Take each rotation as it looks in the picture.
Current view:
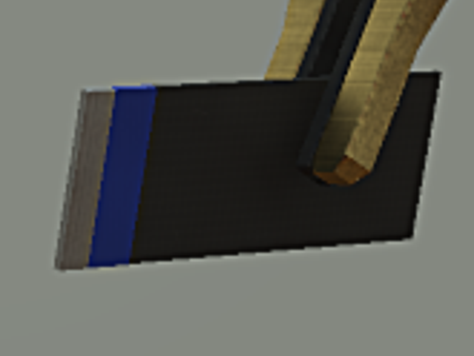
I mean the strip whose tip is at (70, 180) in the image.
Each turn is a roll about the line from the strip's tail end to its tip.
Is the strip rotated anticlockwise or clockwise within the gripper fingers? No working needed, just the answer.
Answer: Clockwise

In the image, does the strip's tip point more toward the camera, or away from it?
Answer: Toward
